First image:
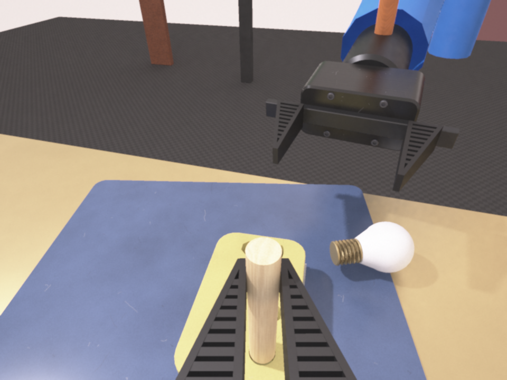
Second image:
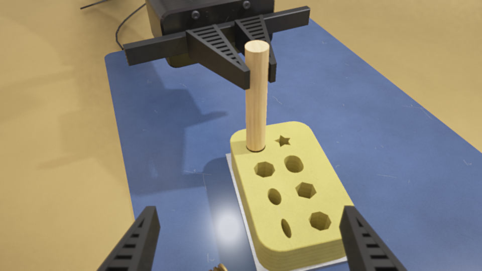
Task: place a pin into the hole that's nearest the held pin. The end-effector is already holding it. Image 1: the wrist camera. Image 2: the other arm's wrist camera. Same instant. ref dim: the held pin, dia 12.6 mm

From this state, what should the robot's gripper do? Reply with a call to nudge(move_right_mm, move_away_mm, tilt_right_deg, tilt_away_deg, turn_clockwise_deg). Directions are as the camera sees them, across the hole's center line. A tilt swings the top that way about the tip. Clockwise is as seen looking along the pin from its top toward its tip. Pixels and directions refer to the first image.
nudge(-0.1, 0.0, 0, 0, 0)
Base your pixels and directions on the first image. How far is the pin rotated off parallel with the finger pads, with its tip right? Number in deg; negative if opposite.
0
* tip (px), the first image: (262, 350)
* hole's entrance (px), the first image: (262, 351)
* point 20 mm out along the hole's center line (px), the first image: (262, 330)
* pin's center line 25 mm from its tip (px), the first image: (262, 322)
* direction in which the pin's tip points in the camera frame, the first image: [0.01, 0.78, 0.62]
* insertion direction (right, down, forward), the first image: [0.01, 0.79, 0.62]
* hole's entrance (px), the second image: (255, 145)
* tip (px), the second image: (255, 144)
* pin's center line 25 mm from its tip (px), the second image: (256, 115)
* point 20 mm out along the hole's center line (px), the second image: (256, 123)
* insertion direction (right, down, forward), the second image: [0.02, 0.73, 0.68]
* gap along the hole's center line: 1.6 mm
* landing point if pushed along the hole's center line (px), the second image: (255, 145)
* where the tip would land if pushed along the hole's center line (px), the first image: (262, 351)
